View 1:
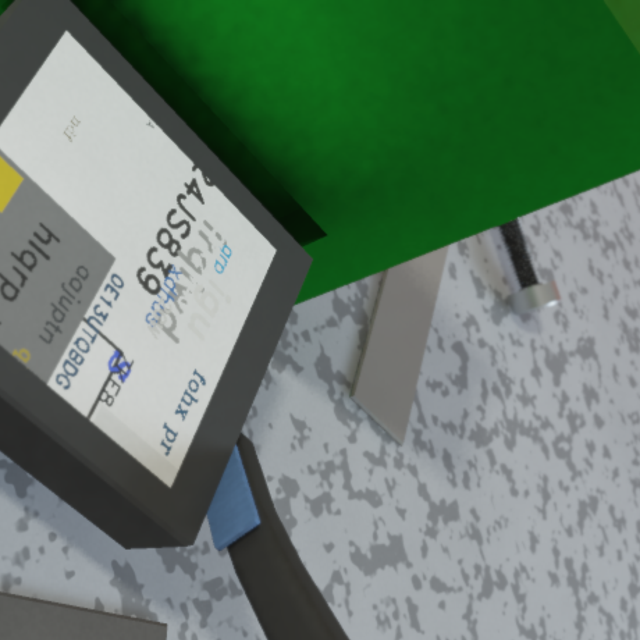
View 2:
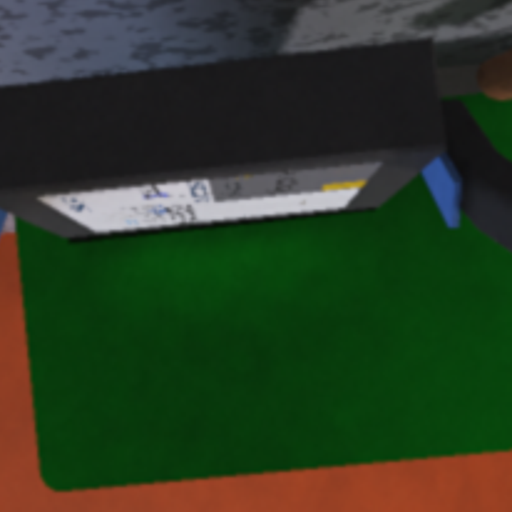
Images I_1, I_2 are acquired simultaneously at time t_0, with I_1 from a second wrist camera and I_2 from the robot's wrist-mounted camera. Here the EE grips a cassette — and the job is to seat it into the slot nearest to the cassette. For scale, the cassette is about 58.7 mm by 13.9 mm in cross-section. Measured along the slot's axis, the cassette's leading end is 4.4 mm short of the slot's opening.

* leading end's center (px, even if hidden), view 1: (159, 143)
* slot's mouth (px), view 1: (169, 124)
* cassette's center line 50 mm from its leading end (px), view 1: (12, 403)
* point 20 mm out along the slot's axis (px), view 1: (123, 211)
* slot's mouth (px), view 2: (217, 188)
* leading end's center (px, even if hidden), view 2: (216, 185)
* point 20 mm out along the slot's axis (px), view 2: (214, 178)
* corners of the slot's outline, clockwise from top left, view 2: (61, 168), (368, 132), (377, 210), (68, 244)
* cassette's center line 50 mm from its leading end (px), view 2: (201, 124)
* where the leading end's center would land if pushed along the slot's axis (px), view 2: (216, 188)
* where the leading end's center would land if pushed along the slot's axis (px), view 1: (168, 125)

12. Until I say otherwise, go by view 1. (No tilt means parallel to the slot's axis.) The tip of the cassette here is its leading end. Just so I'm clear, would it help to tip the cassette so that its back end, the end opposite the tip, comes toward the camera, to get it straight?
Yes

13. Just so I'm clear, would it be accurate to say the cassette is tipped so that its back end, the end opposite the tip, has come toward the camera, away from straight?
No

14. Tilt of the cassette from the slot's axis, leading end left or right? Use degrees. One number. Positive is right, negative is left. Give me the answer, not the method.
1

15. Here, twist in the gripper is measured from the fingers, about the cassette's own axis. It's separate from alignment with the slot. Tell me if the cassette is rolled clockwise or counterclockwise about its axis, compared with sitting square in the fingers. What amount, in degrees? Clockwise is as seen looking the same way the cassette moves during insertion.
0 deg

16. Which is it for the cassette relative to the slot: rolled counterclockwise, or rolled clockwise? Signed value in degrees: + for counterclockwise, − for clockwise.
-1
